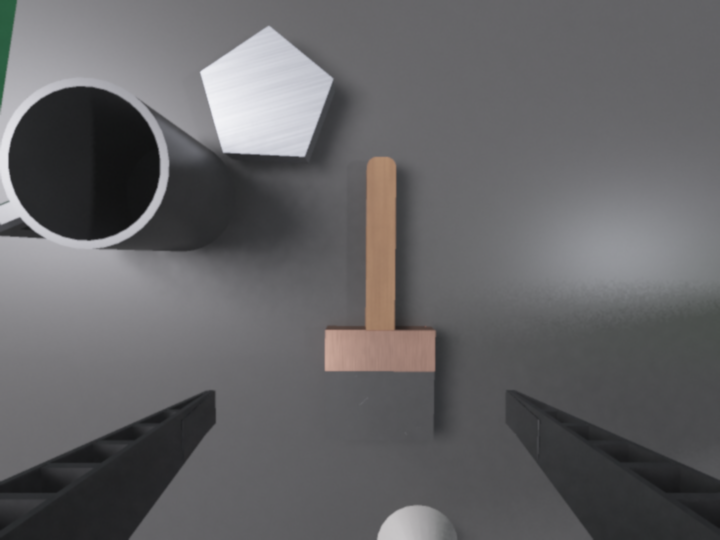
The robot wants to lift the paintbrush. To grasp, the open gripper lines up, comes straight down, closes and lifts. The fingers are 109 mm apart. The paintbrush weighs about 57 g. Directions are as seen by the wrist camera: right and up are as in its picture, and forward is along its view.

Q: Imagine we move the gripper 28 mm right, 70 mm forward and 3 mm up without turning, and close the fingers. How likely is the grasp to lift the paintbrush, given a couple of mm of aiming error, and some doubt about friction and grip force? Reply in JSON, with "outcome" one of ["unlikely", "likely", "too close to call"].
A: {"outcome": "unlikely"}

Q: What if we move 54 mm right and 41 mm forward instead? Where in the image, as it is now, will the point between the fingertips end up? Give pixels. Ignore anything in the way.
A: (468, 372)

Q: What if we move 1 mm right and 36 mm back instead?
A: (366, 462)
